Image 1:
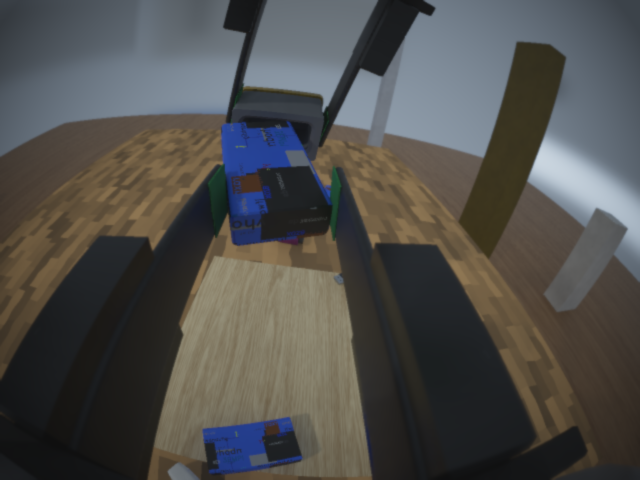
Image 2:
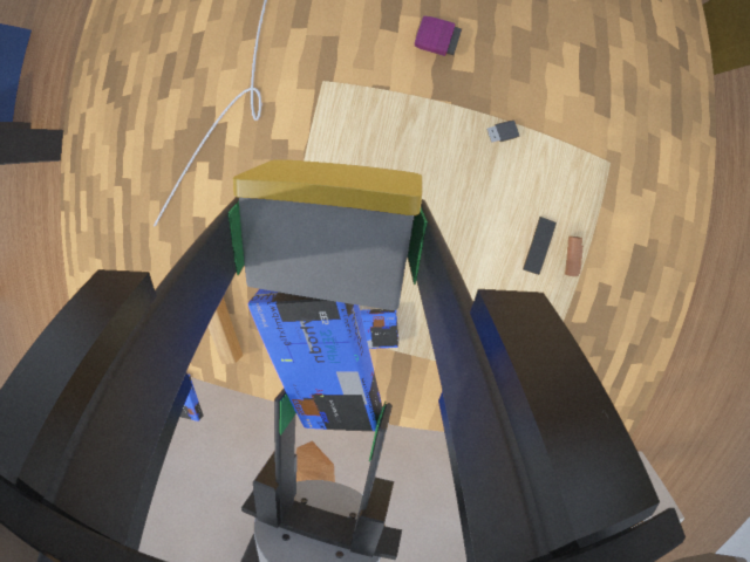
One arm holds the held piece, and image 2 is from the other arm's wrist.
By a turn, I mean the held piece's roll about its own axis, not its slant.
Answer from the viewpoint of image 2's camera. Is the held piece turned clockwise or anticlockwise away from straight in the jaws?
anticlockwise
